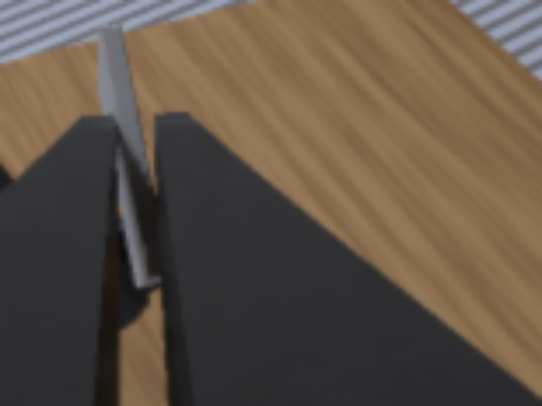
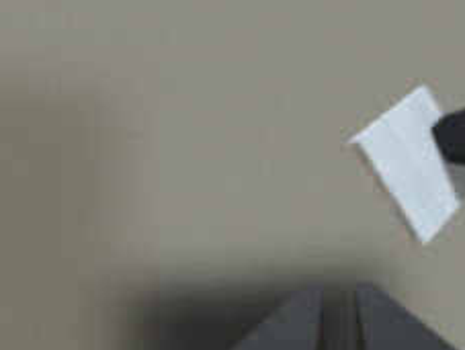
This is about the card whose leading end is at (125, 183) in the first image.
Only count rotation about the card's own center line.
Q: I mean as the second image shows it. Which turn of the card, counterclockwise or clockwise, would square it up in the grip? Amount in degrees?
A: counterclockwise, 9°
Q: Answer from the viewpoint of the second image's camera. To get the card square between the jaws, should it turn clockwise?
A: no
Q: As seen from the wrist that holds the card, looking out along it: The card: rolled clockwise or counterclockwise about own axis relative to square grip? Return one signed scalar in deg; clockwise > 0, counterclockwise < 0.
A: -9
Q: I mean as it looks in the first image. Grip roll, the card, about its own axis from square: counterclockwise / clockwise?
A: counterclockwise
